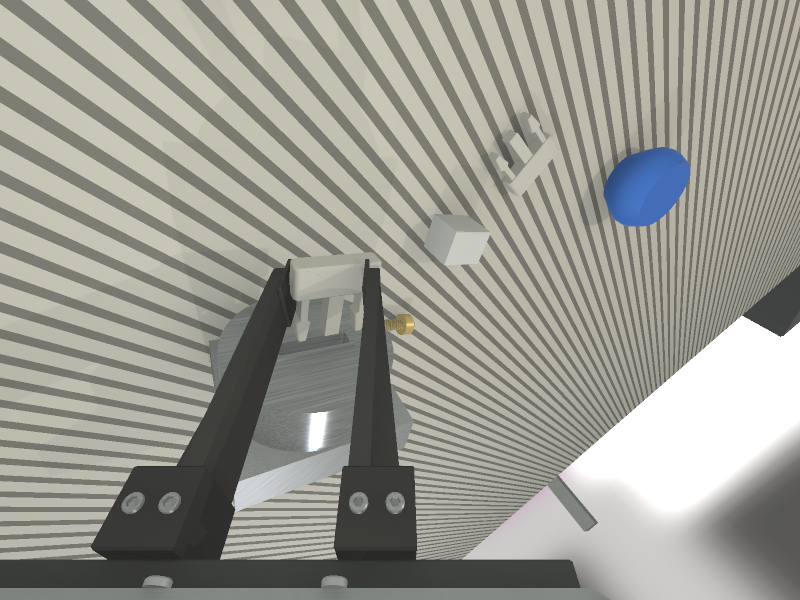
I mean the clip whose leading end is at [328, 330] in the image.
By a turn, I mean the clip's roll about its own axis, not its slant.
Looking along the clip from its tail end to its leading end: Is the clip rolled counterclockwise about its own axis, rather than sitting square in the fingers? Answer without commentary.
Yes
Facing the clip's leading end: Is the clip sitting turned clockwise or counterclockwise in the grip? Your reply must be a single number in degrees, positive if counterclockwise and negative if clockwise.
-28.8
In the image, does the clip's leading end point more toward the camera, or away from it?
Away
